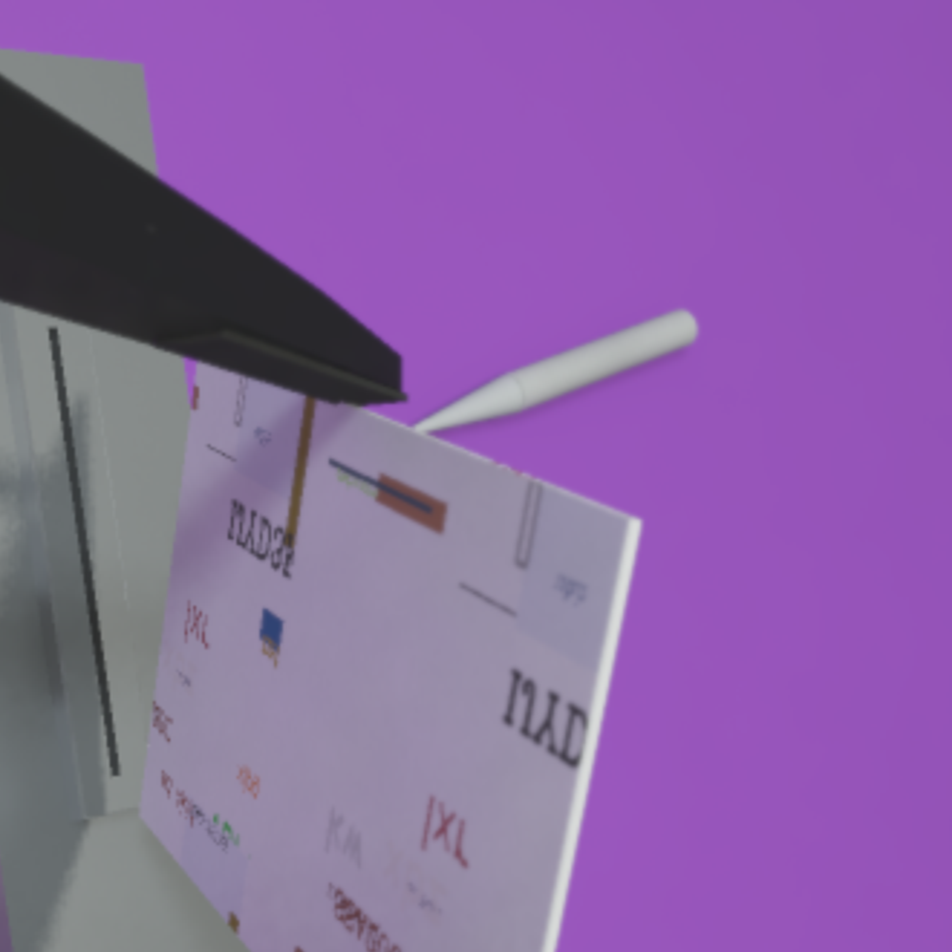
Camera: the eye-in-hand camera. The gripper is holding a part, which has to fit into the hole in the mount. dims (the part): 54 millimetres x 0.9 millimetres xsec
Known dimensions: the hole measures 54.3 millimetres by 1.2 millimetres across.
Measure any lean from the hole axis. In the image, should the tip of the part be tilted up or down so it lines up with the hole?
down
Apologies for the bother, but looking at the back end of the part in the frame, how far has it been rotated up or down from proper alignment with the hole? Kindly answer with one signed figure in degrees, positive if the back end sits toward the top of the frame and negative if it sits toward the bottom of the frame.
-17.4°
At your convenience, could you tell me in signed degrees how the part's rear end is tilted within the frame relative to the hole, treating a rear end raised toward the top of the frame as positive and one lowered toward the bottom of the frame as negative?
-17.4°
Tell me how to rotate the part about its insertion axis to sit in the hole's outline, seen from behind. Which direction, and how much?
Counterclockwise, 7.4 degrees
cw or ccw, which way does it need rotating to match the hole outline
ccw
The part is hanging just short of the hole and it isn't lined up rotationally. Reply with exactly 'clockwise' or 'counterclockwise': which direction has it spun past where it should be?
clockwise
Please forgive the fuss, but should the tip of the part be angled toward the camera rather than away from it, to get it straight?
Yes
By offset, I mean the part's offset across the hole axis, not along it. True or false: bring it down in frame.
False
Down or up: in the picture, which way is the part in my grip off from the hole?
down
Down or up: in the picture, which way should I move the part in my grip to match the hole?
up
